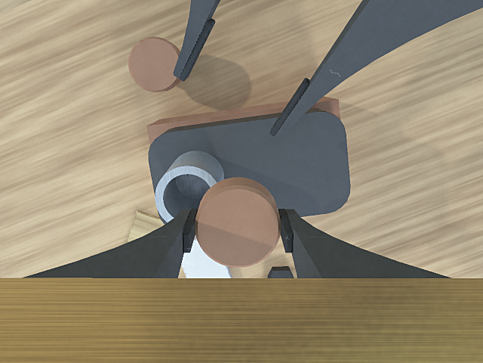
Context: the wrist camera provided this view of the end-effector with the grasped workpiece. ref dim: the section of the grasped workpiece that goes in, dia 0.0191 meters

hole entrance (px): [188, 198]
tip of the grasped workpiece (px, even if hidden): [238, 197]
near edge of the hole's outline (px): [192, 174]
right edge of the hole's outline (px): [212, 203]
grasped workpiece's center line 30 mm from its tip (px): [238, 222]
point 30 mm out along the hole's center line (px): [177, 222]
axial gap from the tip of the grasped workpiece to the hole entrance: 1.3 mm
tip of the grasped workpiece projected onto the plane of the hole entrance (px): [238, 196]
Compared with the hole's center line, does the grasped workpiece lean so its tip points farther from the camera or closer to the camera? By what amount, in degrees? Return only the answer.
0 degrees
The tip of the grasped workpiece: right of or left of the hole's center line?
right
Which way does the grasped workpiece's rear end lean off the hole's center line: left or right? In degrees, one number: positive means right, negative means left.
0
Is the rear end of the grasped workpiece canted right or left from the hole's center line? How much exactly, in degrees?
0 degrees
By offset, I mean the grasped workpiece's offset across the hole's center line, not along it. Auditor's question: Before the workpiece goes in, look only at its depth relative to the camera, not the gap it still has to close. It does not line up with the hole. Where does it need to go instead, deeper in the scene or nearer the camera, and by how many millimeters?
Deeper in the scene, 4.8 mm
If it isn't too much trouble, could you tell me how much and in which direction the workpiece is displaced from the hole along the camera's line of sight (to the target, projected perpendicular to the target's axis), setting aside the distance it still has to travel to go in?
4.8 mm toward the camera
